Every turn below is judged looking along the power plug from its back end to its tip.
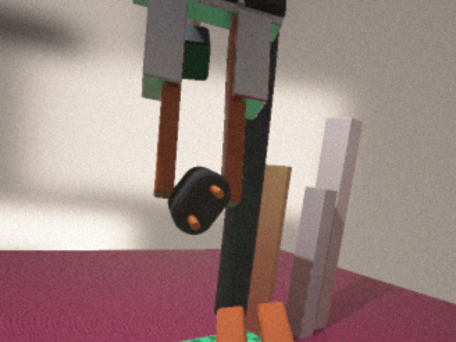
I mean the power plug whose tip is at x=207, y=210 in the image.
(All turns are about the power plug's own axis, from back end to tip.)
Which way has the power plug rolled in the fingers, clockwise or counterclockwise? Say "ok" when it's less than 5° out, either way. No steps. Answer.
Counterclockwise

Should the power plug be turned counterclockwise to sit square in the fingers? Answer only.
No
